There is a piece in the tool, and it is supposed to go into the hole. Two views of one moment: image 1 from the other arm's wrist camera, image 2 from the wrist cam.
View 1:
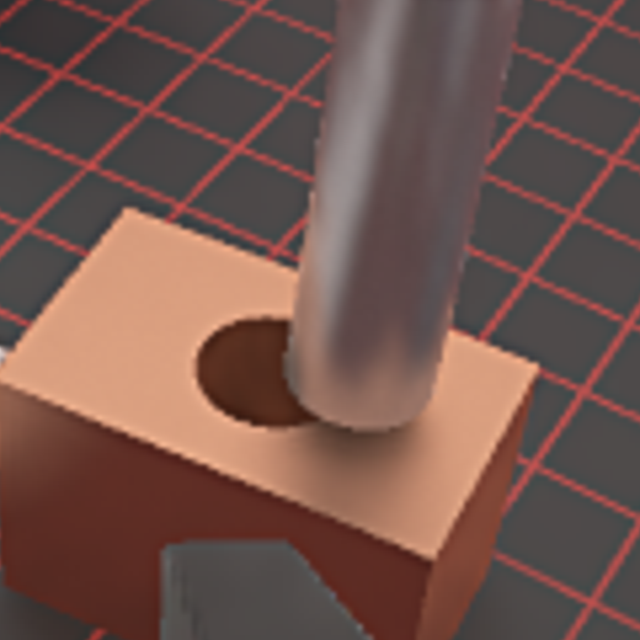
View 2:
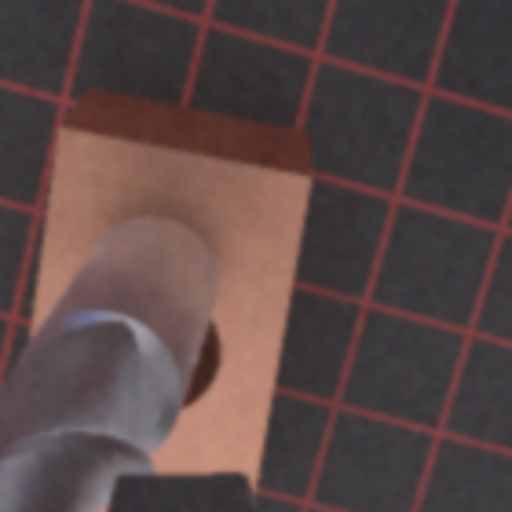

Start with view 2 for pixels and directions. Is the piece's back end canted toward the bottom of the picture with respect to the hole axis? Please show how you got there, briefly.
Leading end at (154, 279)
50 mm back along its center line: (90, 407)
If it were straight, that would be at (110, 423)
The difference has a component of 16.8 px toward the top of the picture
At about 12.69 px/mm, that's 16.8 / 12.69 = 1.3 mm
Its back end leans asin(1.3 / 50) = 1° that way, so its leading end points toward the bottom of the picture
=> No
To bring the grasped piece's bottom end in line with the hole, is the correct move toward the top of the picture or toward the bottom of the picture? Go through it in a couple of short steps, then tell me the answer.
Leading end at (154, 279), hole at (155, 350)
Gap along the axis ≈ 1.1 mm
Pushed straight in, it lands at (154, 276)
Its miss has a component of 74.2 px toward the top of the picture
Scale that way ≈ 9.76 px/mm
Offset = 74.2 / 9.76 = 7.6 mm
=> Down
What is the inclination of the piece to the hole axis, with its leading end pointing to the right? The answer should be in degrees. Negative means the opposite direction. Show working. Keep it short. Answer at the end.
Leading end at (154, 279)
50 mm back along its center line: (90, 407)
If it were straight, that would be at (110, 423)
The difference has a component of 18.4 px to the left
At about 13.34 px/mm, that's 18.4 / 13.34 = 1.4 mm
Its back end leans asin(1.4 / 50) = 2° that way, so its leading end points to the right
=> 2
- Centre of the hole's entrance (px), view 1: (271, 370)
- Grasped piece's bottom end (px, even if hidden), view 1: (358, 384)
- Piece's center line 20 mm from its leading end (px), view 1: (392, 207)
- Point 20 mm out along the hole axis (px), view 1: (289, 197)
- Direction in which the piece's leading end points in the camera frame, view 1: [-0.05, 0.60, 0.80]
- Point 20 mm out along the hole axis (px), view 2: (140, 405)
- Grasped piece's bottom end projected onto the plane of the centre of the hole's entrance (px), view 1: (357, 393)
